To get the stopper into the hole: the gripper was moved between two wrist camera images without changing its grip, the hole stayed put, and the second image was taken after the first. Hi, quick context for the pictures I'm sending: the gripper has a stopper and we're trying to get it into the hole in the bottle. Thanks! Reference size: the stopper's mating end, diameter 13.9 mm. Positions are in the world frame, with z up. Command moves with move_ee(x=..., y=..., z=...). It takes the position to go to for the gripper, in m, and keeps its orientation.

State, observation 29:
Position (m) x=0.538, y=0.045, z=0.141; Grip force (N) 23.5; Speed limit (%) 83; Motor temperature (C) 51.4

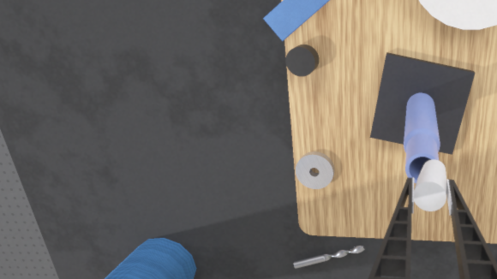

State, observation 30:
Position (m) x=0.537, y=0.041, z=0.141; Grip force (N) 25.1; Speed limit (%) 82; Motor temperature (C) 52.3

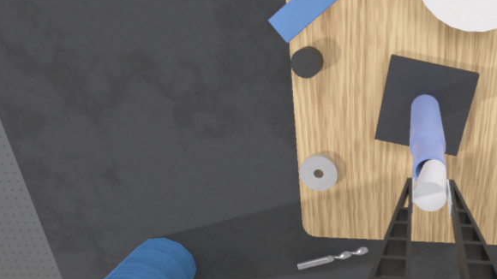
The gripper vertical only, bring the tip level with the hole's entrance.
move_ee(x=0.537, y=0.041, z=0.133)
